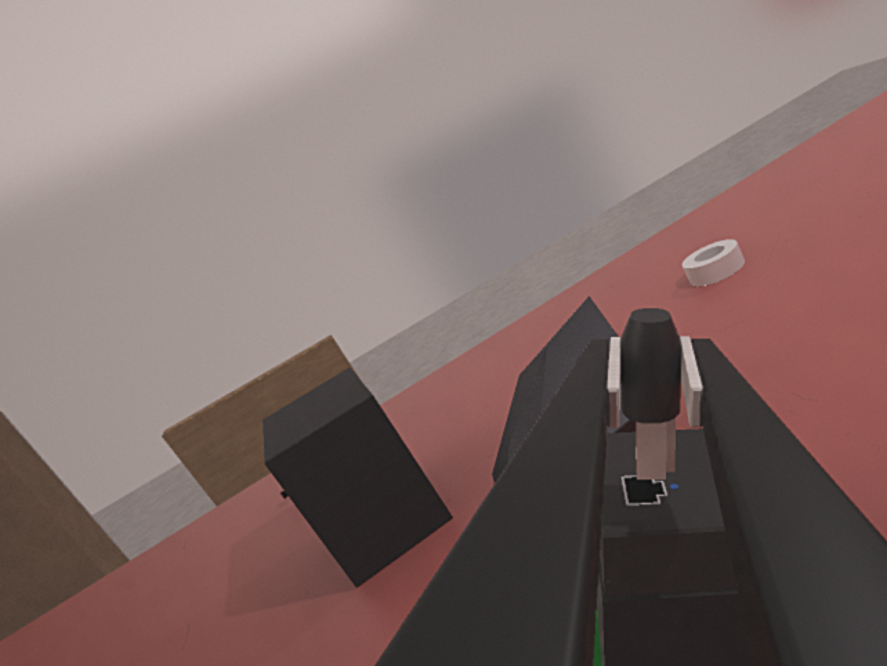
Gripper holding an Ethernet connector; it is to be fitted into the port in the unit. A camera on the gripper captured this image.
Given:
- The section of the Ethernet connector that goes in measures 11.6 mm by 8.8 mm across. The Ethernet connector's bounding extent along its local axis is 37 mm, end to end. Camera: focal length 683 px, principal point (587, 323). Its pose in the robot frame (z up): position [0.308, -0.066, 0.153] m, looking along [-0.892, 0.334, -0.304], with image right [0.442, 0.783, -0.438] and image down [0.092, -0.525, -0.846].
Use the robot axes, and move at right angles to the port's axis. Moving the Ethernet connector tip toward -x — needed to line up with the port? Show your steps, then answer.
Move to the right ≈ -2.5 mm, along [0.51, 0.75, -0.41]
Move away from the viewer ≈ 8.8 mm, along [-0.84, 0.54, -0.05]
x: -2.5 × 0.51 + 8.8 × -0.84 = -8.7 mm
Answer: Yes
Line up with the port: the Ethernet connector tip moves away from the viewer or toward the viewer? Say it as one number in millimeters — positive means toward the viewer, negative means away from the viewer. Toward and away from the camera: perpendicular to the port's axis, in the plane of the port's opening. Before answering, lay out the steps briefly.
Tip at (650, 467), port at (640, 489)
Gap along the axis ≈ 11.7 mm
Pushed straight in, it lands at (650, 510)
Its miss has a component of 20.1 px toward the viewer
Scale that way ≈ 2.28 px/mm
Offset = 20.1 / 2.28 = 8.8 mm
Answer: -8.8
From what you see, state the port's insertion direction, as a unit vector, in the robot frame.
[-0.18, -0.37, -0.91]
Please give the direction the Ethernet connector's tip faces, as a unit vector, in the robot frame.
[-0.18, -0.37, -0.91]
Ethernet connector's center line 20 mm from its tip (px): (650, 388)
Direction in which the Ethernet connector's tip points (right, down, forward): [0.03, 0.95, 0.31]
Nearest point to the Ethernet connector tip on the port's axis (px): (639, 448)
